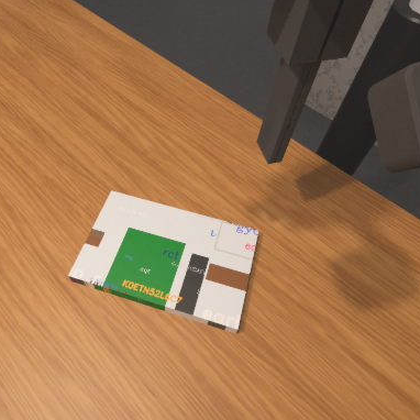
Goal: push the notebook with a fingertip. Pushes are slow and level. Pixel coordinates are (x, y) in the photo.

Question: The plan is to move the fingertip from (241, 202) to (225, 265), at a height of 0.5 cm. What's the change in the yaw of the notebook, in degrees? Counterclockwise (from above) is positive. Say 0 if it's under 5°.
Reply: -26
